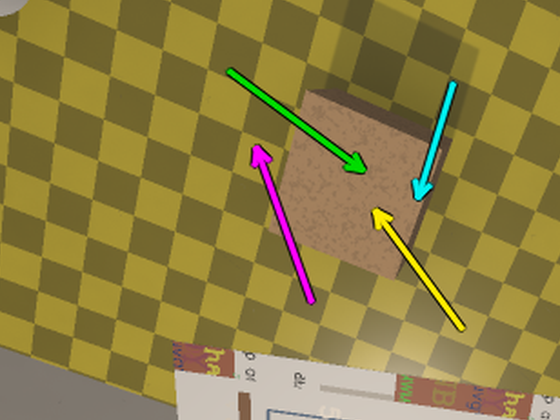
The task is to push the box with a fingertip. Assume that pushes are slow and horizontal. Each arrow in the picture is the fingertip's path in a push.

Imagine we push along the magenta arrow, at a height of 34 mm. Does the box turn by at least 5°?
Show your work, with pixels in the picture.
The push goes from (311, 301) to (256, 148).
In the picture, it goes mostly up.
The center of mass is at (365, 182). Projected to the push's height, it's at (359, 186).
The push's line passes left of the center of mass.
Pushing up, left of the center of mass, turns it clockwise.
Answer: Yes
